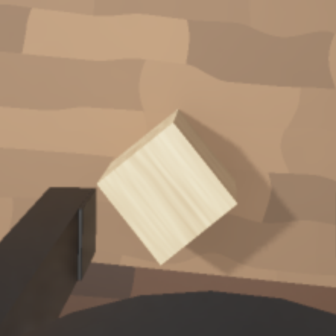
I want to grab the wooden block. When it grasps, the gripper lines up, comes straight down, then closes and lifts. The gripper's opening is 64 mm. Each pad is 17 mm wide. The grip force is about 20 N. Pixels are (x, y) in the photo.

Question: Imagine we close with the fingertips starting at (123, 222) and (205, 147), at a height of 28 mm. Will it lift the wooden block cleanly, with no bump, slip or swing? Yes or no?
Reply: Yes
